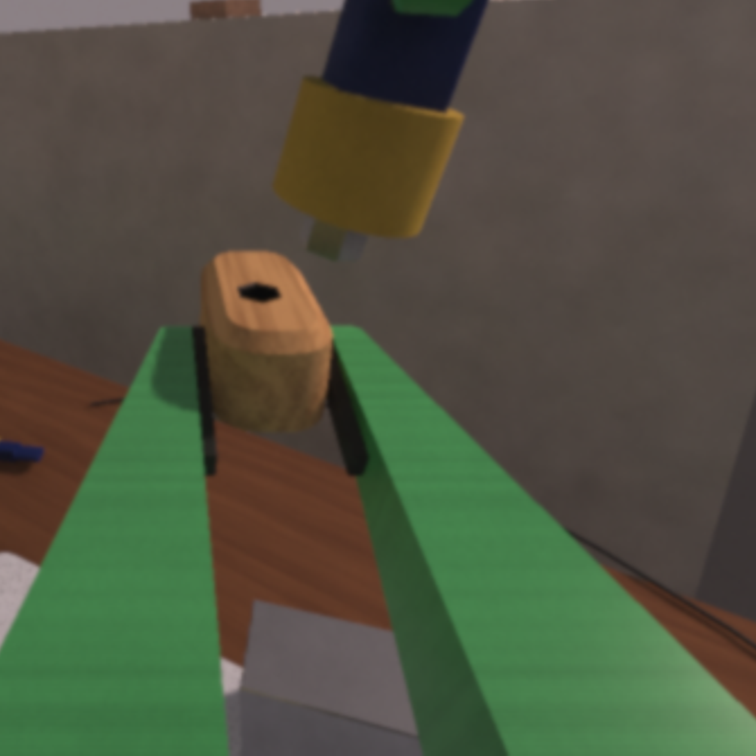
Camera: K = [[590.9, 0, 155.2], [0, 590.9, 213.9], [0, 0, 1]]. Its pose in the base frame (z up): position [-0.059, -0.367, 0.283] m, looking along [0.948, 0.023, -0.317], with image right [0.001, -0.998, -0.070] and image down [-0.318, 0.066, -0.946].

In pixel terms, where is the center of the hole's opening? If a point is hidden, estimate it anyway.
(259,292)

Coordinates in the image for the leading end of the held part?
(328,249)

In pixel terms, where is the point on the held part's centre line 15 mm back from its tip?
(374,110)

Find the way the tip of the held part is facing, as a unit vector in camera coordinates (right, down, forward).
[-0.20, 0.92, 0.35]

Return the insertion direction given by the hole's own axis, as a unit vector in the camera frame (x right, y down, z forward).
[0.00, 0.95, 0.33]

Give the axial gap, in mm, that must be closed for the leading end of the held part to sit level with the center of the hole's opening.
20.0 mm

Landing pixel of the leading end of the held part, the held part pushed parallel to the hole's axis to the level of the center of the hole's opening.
(312,408)

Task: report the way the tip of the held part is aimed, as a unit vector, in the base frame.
[0.04, 0.26, -0.96]

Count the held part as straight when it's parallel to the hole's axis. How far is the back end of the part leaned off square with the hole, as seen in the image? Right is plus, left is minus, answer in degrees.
11.4°

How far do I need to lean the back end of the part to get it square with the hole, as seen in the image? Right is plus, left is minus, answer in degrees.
-11.4°

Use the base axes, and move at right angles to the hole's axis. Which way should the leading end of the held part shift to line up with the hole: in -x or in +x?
+x

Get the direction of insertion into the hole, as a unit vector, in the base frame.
[0.01, 0.07, -1.00]

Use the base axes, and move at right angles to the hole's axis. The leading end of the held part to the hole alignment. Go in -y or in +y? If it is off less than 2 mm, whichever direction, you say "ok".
ok

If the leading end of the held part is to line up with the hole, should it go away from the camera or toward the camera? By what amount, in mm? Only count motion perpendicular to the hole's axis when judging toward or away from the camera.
29.0 mm away

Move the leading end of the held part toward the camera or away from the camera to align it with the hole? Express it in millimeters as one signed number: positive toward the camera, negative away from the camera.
-29.0

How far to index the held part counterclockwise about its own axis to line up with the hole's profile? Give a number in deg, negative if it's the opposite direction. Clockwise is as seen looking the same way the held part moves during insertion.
2.2
